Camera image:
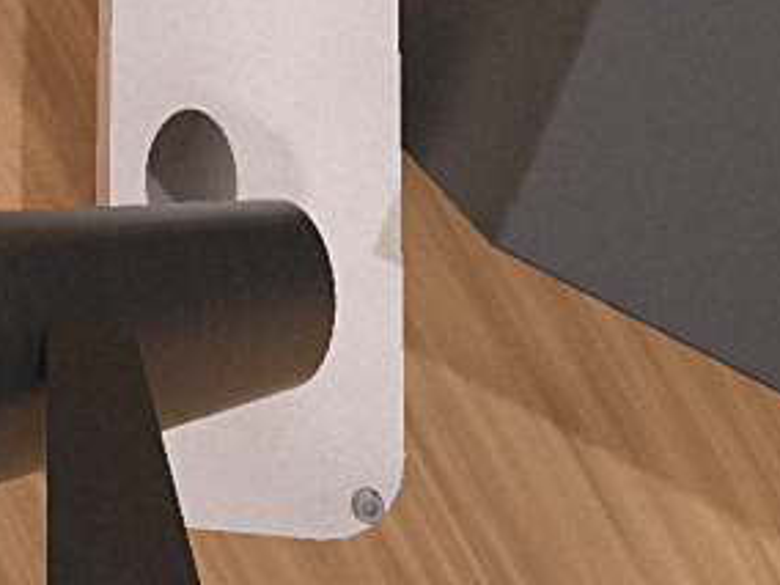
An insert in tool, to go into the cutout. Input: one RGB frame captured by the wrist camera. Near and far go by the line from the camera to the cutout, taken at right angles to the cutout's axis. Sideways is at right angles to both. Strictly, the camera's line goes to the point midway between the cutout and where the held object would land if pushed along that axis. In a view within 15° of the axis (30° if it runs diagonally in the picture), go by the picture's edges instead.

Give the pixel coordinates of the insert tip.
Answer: (281, 291)
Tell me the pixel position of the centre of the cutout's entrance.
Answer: (191, 181)
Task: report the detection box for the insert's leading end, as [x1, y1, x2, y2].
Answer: [229, 198, 335, 389]
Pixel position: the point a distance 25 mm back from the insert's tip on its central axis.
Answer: (202, 305)
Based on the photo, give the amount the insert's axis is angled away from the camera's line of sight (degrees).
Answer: 21.1
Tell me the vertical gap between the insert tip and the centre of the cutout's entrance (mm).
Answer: 44.9
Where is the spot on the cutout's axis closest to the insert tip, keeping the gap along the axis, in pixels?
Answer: (226, 283)
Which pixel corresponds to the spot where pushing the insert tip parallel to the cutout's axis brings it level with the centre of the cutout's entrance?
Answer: (235, 188)
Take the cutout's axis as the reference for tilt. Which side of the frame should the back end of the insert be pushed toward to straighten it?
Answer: Right
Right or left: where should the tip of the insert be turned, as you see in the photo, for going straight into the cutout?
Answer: left
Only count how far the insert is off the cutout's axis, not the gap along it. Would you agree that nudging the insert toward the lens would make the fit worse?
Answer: No
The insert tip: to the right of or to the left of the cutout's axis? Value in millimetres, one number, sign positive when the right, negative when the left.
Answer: 6.1
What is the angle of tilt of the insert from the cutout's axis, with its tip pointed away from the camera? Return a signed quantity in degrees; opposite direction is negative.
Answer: 23.3
